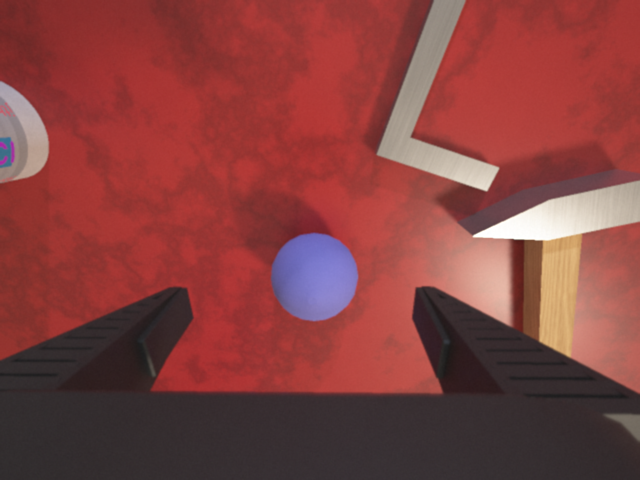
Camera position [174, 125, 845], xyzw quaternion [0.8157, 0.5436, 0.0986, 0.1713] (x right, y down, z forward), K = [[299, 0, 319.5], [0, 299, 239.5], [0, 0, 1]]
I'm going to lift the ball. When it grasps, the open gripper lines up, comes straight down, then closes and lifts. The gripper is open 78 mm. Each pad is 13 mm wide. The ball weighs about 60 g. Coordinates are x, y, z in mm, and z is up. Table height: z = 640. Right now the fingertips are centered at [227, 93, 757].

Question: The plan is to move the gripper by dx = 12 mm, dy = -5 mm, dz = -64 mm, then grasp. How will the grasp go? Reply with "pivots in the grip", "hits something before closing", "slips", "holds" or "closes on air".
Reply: closes on air

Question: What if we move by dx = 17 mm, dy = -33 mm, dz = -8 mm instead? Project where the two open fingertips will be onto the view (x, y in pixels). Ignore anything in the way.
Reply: [153, 348] and [340, 348]

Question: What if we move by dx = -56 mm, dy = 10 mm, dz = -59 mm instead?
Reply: [198, 129] and [367, 126]

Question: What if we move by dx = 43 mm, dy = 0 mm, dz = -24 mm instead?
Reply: [260, 342] and [425, 343]

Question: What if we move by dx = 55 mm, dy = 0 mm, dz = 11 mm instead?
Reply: [256, 429] and [461, 432]
